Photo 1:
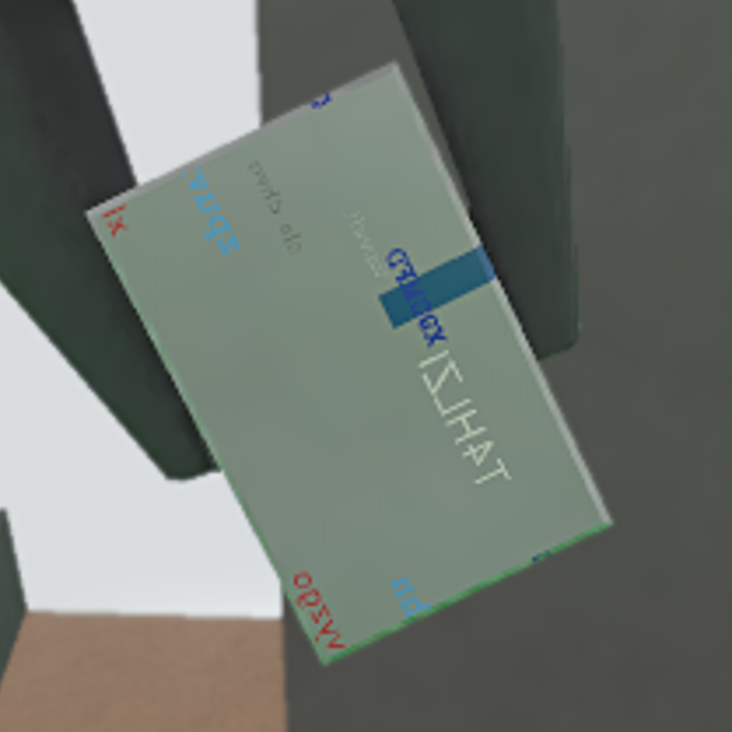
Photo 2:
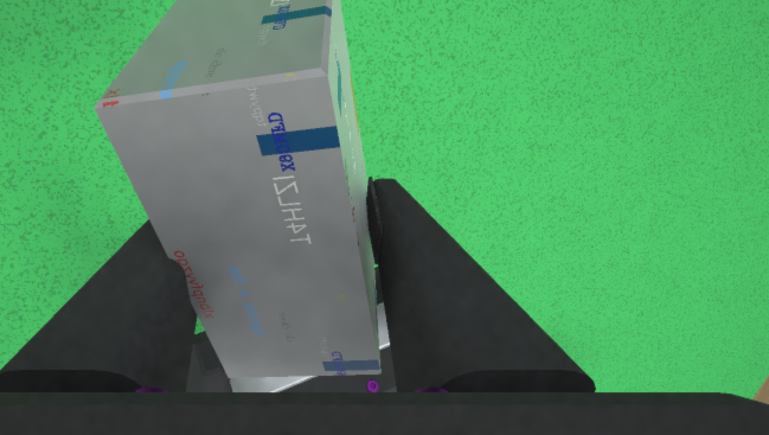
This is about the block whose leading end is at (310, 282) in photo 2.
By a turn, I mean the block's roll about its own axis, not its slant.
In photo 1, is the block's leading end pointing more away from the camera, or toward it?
Toward
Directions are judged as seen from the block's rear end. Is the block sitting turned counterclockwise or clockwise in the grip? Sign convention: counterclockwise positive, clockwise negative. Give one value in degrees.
-5
